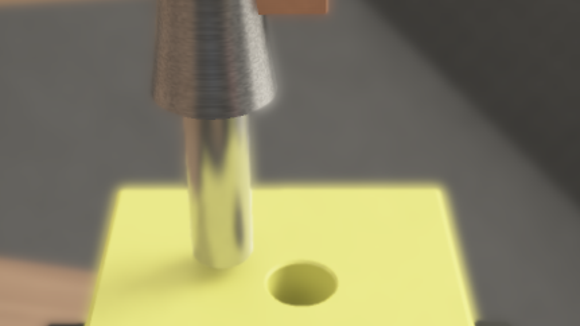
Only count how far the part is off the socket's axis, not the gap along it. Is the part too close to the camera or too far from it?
Too far

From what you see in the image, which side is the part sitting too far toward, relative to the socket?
The left

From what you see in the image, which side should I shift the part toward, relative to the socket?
The right
